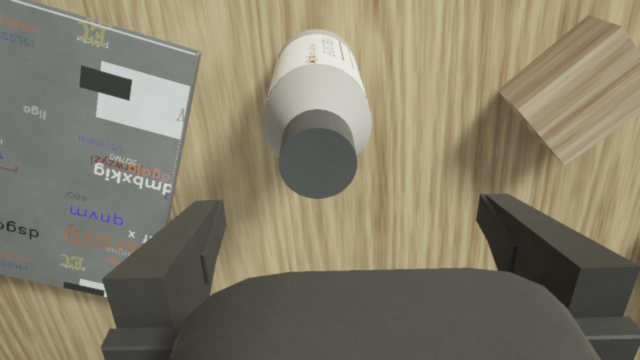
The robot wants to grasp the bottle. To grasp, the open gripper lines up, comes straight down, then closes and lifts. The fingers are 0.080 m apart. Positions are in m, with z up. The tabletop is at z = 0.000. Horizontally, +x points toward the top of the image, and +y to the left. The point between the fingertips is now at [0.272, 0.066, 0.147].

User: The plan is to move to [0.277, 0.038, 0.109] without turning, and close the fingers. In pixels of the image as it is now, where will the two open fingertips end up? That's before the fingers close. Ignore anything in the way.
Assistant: [313, 148] and [522, 143]

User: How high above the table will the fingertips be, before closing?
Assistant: 0.109 m

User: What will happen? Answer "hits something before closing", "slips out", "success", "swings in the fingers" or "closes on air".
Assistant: hits something before closing

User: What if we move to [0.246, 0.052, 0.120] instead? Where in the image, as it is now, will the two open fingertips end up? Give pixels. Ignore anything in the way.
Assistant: [276, 231] and [480, 226]

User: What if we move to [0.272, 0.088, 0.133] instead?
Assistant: [167, 191] and [401, 186]

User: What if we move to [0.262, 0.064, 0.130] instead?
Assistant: [239, 210] and [462, 205]

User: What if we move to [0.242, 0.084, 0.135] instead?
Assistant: [188, 264] and [406, 259]

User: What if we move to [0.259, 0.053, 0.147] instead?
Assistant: [266, 245] and [509, 239]

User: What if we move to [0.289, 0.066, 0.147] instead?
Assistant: [219, 165] and [486, 159]

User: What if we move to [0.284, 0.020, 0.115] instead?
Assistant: [362, 136] and [581, 131]

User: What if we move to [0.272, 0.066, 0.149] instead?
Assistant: [223, 215] and [479, 210]
